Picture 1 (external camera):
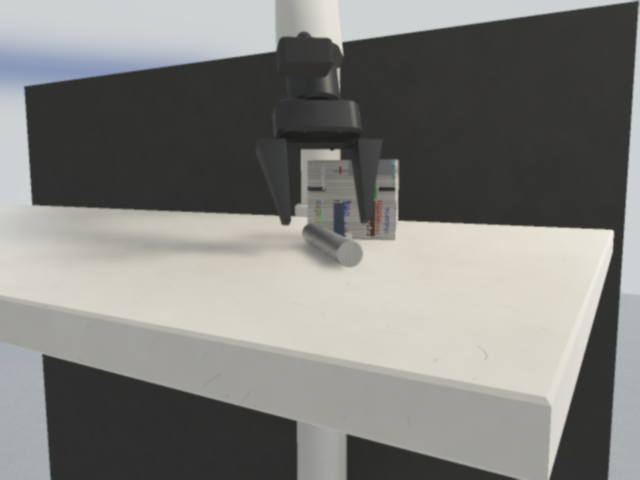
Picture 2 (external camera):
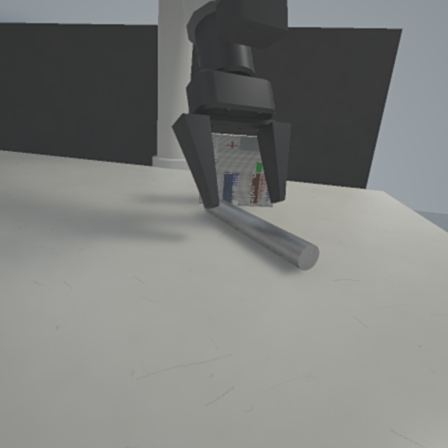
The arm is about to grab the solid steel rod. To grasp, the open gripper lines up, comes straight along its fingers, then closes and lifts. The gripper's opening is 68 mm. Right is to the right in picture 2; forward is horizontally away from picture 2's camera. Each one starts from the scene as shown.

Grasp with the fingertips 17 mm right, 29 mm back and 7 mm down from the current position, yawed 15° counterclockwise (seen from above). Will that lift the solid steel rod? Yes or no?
No

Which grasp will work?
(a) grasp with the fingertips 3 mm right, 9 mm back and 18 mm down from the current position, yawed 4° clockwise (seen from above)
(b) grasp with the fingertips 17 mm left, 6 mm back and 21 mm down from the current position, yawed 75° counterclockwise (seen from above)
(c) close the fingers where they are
(a)

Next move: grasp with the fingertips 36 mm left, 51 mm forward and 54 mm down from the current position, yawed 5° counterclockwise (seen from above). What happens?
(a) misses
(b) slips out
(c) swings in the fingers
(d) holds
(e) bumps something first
e

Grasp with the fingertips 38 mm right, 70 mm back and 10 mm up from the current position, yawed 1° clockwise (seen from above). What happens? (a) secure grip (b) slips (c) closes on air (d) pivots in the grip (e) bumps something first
c

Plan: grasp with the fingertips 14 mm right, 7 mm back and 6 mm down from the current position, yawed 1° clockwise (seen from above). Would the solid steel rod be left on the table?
Yes.

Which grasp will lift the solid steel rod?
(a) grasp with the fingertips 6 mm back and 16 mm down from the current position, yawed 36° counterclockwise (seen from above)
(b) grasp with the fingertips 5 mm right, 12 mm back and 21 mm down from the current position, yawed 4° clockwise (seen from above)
(b)

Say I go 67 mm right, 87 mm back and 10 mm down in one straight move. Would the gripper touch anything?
No

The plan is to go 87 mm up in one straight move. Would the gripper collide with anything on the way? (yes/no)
no
